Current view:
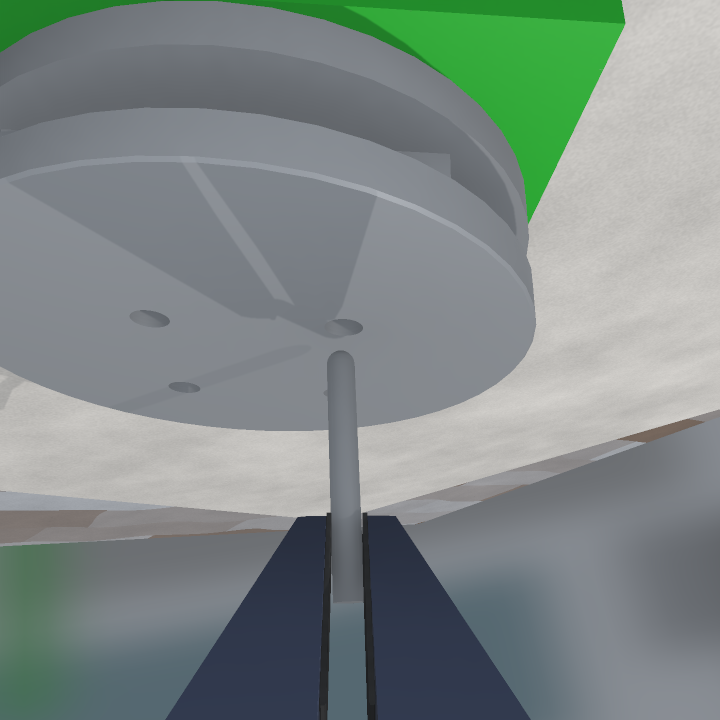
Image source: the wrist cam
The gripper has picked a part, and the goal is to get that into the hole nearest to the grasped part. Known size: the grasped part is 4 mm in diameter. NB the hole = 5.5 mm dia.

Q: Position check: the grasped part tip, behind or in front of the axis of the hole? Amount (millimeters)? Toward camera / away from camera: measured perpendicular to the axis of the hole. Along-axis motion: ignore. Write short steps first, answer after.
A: Tip at (340, 351), hole at (343, 327)
Gap along the axis ≈ 2.6 mm
Pushed straight in, it lands at (340, 335)
Its miss has a component of 8.2 px away from the viewer
Scale that way ≈ 2.96 px/mm
Offset = 8.2 / 2.96 = 2.8 mm
Answer: Behind, 2.8 mm

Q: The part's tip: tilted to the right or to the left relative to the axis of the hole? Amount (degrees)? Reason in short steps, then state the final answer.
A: Tip at (340, 351)
30 mm back along its center line: (347, 566)
If it were straight, that would be at (332, 566)
The difference has a component of 15.3 px to the right
At about 7.81 px/mm, that's 15.3 / 7.81 = 2.0 mm
Its back end leans asin(2.0 / 30) = 4° that way, so its tip points to the left
Answer: Left, 4 degrees

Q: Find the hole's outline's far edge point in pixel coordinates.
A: (343, 335)

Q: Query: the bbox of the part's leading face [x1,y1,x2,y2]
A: [334, 349, 346, 354]

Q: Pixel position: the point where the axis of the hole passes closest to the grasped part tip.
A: (343, 344)

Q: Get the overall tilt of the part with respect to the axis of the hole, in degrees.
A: 4 degrees
